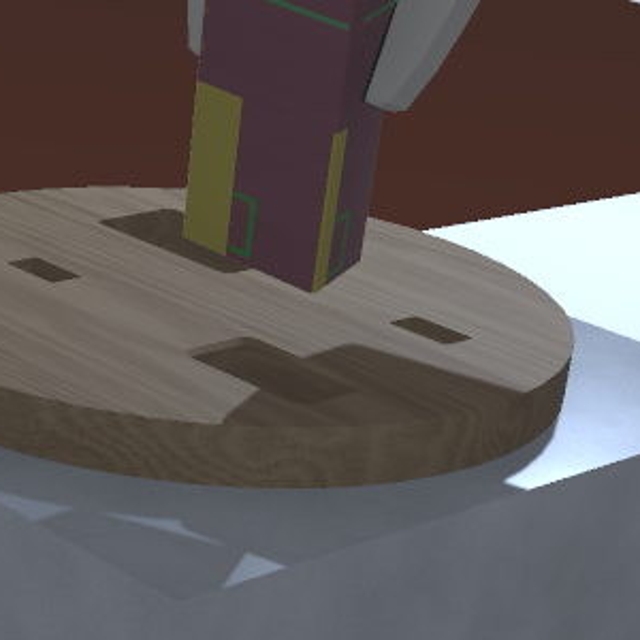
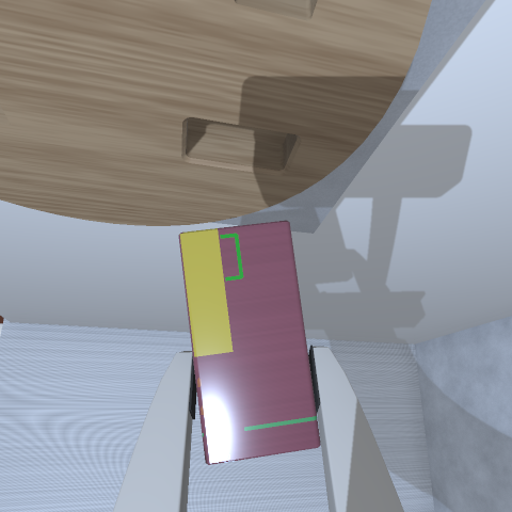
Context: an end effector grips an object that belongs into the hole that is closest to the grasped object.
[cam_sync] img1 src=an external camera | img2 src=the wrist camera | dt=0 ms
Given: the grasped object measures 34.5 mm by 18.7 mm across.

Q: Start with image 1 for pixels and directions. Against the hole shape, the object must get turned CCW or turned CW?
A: CW
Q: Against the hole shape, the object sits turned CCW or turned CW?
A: CCW
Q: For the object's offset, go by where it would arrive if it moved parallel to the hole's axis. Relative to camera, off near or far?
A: Near
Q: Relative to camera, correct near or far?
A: Far
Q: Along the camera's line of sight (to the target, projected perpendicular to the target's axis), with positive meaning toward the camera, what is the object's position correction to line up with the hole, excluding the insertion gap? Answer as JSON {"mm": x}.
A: {"mm": -4.2}
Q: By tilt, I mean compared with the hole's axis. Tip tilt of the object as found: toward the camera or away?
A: As found, the tip is tilted 14.9° away from the camera.
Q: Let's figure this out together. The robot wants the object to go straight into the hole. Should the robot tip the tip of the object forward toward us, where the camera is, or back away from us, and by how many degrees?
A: Forward toward us, 14.9 degrees.
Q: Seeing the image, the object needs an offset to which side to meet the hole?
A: The right
